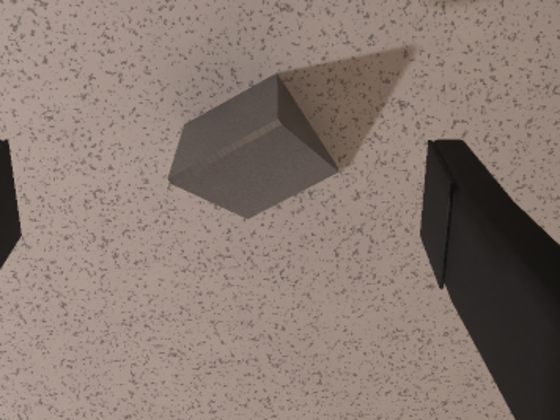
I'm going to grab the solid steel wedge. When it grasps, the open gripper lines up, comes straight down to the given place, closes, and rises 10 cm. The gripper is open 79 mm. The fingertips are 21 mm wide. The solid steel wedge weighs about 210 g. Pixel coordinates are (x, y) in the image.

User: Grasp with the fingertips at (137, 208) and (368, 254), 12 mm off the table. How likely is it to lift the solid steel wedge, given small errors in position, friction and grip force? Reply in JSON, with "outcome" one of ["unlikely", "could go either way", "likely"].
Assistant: {"outcome": "unlikely"}
